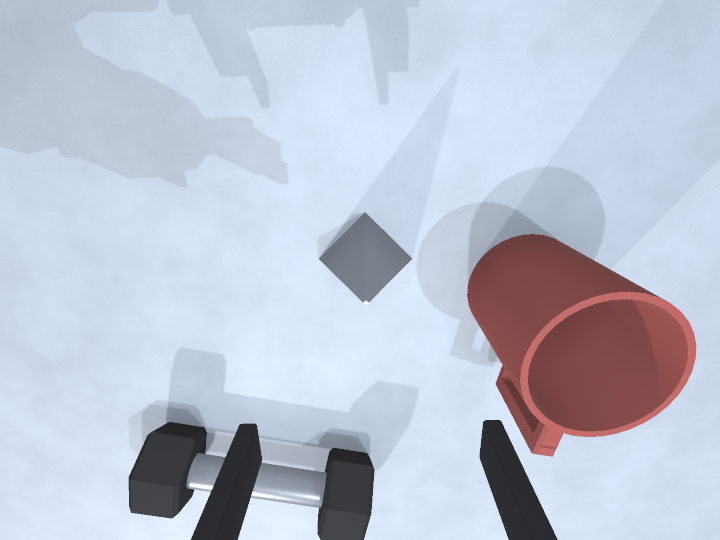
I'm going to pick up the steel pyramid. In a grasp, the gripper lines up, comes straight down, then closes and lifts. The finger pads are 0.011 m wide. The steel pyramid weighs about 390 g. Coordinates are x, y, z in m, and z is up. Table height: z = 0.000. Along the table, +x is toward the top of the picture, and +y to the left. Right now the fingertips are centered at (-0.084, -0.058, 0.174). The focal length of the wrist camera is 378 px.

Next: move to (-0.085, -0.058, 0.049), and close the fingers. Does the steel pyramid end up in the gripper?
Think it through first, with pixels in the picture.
Open fingertips: (319, 266) and (412, 264)
Their height above the table: 0.049 m
Way in: clear.
The fingers overlap it by 0.008 m from their tips.
They meet a corner or a slope.
That's too steep for friction to hold.
Answer: No

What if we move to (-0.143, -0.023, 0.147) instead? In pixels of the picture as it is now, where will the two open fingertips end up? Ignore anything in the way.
(195, 512) and (339, 511)

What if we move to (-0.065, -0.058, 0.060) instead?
(315, 236) and (417, 234)

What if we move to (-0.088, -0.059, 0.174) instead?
(267, 452) and (483, 449)

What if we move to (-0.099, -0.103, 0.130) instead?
(420, 379) and (565, 376)

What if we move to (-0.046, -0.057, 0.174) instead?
(237, 289) and (494, 284)

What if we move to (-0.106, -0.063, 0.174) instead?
(287, 509) and (488, 507)

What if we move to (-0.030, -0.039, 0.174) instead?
(130, 209) and (405, 203)
